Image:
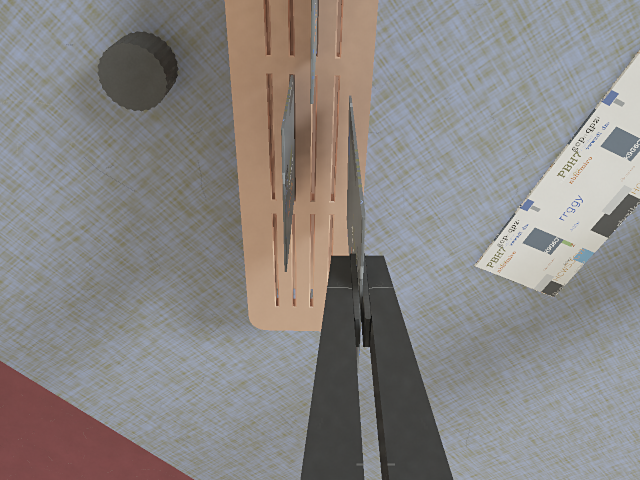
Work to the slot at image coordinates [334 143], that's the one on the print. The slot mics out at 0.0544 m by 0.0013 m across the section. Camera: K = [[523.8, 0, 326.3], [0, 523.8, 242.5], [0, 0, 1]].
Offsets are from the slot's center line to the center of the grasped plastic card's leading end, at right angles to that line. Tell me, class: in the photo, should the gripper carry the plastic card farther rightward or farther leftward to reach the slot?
It should carry it farther leftward.
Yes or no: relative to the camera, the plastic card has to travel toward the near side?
Yes
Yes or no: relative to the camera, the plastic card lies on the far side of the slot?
Yes
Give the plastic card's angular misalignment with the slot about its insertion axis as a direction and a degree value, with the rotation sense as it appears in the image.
anticlockwise 1.9 deg
